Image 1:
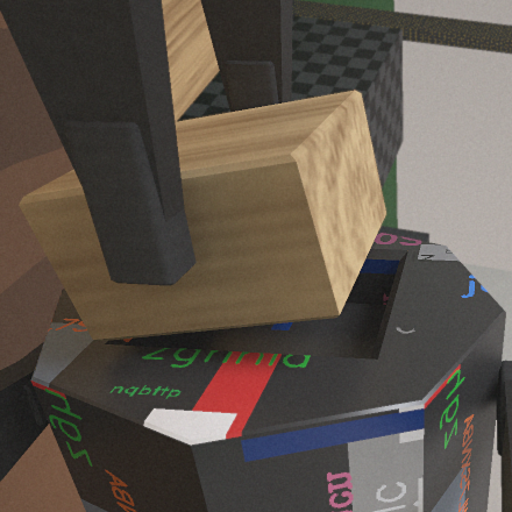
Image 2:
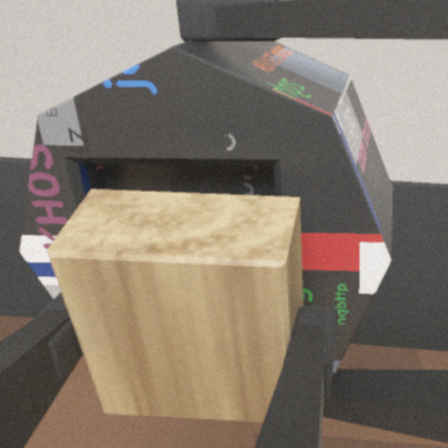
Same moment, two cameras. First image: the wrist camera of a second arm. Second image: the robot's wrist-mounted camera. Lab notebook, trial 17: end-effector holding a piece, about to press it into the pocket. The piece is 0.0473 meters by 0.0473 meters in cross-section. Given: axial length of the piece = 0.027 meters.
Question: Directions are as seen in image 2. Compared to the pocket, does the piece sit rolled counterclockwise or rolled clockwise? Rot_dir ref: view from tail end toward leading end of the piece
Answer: Clockwise
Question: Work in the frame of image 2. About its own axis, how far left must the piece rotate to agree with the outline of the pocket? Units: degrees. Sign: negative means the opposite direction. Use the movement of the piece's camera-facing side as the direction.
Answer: +2.0
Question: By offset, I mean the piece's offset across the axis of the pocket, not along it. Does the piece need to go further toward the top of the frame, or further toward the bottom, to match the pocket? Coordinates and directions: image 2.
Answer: Further toward the top
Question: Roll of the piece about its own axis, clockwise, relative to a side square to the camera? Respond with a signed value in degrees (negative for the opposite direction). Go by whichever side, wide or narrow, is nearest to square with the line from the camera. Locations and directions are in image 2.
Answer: -22.9
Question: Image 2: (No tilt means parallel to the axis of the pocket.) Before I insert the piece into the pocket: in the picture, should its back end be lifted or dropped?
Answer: Lifted
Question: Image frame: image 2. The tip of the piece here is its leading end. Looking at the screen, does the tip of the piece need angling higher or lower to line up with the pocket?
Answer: Lower
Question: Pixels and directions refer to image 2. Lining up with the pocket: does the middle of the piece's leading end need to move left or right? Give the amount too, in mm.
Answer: Left, 8.0 mm
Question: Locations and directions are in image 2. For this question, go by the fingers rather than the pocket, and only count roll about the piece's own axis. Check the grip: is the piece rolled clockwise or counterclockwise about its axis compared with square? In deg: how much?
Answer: Clockwise, 0.1 deg
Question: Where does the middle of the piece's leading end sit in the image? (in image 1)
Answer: (257, 273)
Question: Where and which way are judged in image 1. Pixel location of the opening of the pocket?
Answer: (277, 290)
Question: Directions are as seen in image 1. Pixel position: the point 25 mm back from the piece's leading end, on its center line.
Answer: (212, 148)
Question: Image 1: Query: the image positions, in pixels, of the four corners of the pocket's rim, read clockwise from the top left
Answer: (210, 244), (399, 252), (369, 353), (119, 339)
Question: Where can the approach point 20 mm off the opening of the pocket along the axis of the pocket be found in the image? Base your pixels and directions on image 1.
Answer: (265, 200)
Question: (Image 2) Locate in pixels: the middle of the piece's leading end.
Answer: (208, 277)
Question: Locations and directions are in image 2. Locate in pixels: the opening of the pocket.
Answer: (185, 260)
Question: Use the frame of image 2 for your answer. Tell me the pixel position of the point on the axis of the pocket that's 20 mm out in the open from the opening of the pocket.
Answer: (161, 294)
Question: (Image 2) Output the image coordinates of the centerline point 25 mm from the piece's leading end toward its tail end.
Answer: (185, 343)
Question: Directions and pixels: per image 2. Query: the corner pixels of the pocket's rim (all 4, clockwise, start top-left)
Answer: (74, 165), (272, 167), (283, 344), (113, 338)
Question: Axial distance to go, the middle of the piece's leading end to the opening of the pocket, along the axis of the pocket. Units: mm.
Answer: 7.5 mm
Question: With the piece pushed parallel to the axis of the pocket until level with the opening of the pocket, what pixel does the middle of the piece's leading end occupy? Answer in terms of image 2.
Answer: (216, 265)
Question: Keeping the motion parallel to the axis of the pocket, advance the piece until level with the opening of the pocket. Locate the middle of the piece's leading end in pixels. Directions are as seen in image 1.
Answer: (262, 306)
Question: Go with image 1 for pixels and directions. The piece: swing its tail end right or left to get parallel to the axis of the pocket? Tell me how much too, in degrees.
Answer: Right, 10.2 deg
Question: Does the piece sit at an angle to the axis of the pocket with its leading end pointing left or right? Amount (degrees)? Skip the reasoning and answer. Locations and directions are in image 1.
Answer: Right, 10.2 deg
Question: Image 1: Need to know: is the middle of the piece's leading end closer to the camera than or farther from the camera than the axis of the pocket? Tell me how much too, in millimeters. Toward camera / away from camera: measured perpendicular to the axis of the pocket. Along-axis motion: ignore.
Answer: Closer, 7.1 mm
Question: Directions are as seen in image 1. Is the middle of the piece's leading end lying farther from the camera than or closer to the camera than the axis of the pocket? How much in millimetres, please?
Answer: Closer, 7.1 mm
